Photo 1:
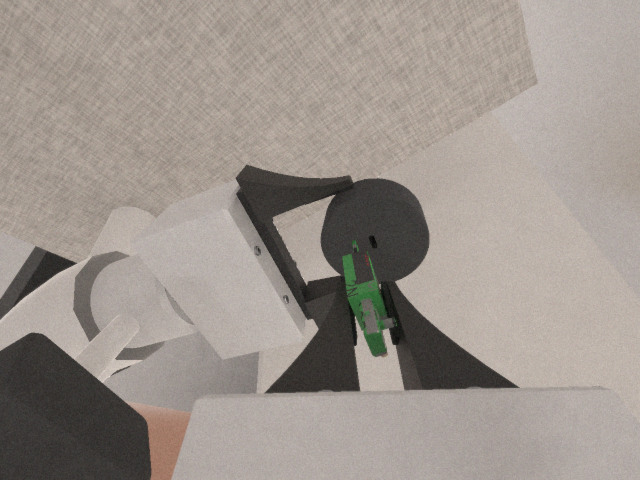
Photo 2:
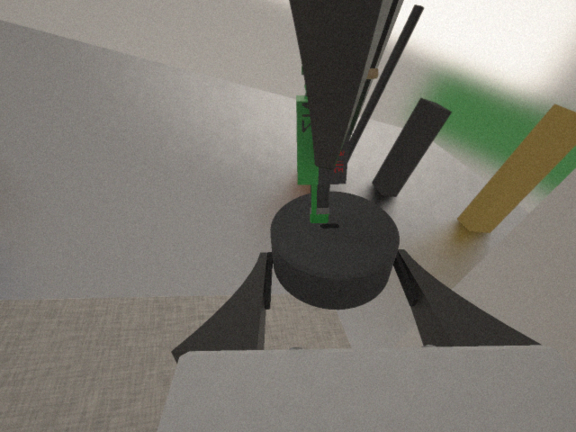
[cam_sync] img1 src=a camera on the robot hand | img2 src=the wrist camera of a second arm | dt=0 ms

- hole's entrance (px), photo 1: [373, 242]
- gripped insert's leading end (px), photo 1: [355, 246]
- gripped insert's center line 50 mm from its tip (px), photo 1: [371, 323]
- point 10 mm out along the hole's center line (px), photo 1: [373, 253]
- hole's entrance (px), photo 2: [329, 226]
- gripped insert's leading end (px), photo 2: [319, 221]
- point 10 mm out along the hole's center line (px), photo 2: [331, 207]
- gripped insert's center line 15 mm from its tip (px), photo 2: [320, 186]
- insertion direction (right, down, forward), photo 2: [0.03, 0.77, 0.64]
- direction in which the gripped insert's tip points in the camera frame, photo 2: [0.03, 0.85, 0.52]
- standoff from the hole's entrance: 0.0084 m
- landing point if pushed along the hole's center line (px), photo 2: [318, 237]
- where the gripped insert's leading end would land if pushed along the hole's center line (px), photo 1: [356, 236]
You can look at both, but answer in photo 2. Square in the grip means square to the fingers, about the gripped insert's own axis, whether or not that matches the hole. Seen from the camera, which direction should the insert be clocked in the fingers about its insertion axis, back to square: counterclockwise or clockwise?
clockwise
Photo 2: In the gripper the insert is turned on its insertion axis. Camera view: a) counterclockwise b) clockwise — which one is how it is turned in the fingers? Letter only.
a
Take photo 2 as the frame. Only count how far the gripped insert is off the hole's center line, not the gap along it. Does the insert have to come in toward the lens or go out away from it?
out
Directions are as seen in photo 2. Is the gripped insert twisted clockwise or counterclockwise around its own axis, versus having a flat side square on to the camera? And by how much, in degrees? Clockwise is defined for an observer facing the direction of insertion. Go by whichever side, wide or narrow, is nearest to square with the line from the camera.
counterclockwise, 5°
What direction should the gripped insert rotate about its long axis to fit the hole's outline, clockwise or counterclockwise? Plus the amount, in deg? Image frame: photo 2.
counterclockwise, 1°
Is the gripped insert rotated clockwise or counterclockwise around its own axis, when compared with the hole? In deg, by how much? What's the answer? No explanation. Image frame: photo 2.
clockwise, 1°
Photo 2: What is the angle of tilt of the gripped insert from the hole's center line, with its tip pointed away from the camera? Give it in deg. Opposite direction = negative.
-8
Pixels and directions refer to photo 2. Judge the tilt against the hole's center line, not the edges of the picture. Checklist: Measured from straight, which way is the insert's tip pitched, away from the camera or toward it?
The tip is pitched 8° toward the camera.
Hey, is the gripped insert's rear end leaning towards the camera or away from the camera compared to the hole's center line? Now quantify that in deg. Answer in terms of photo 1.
towards, 3°
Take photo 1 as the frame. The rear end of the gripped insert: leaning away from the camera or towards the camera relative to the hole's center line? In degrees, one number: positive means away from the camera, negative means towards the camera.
-3
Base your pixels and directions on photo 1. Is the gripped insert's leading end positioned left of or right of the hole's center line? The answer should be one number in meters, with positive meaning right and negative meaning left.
-0.0082
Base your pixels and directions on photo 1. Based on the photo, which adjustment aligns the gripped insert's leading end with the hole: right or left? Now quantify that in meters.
right, 0.0082 m
